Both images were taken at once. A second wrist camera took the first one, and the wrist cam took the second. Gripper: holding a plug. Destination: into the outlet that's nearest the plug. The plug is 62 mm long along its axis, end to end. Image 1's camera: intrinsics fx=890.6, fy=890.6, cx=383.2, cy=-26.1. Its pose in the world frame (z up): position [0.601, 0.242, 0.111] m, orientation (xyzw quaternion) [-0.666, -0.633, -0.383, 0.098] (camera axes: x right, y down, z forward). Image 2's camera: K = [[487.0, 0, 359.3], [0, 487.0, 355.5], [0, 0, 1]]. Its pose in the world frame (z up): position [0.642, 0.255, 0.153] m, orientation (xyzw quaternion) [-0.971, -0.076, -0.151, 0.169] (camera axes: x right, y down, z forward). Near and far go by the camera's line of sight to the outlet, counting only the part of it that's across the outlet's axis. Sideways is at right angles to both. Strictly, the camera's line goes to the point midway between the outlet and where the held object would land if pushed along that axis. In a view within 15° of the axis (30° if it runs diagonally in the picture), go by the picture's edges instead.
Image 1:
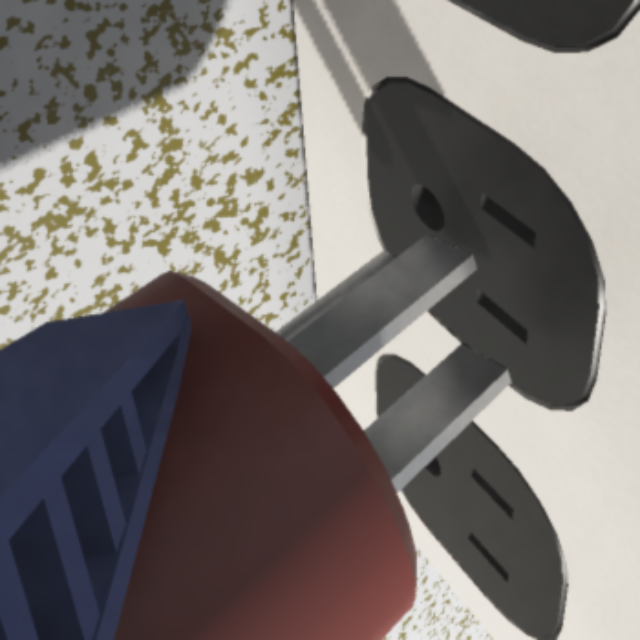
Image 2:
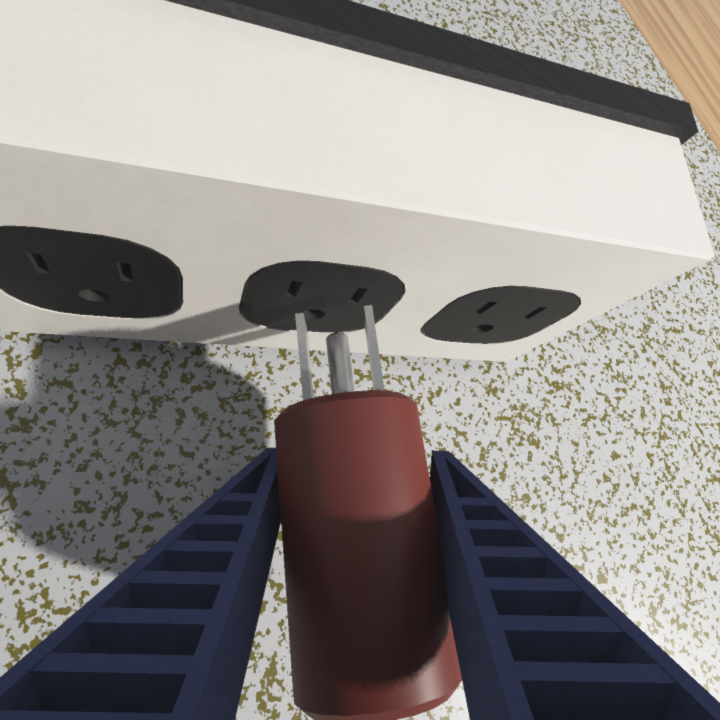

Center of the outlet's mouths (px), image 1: (467,239)
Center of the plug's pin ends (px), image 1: (435,287)
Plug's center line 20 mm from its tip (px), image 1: (269,423)
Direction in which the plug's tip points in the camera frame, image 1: [0.74, -0.39, 0.55]
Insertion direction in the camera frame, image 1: [0.77, -0.32, 0.55]
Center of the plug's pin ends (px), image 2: (335,324)
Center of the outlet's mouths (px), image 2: (320,303)
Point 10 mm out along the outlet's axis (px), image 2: (321,350)
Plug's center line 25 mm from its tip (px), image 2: (350,450)
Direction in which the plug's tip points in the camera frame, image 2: [-0.13, -0.94, 0.32]
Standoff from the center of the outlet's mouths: 4.7 mm
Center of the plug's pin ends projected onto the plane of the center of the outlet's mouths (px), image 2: (334,303)
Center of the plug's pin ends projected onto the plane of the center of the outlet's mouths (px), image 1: (469,263)
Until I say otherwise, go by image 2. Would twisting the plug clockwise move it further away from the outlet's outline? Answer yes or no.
No
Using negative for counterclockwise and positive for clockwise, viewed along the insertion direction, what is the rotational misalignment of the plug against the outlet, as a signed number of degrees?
-18°
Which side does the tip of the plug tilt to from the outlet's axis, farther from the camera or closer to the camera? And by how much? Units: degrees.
1° farther
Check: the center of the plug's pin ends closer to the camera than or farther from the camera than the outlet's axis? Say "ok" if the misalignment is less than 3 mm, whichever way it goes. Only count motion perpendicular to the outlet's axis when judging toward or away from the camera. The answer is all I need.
ok
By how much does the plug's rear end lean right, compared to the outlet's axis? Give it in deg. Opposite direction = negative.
4
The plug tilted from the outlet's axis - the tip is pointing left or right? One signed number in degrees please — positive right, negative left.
-4
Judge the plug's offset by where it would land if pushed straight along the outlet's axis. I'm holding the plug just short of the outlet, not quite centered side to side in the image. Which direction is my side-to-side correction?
Leftward.
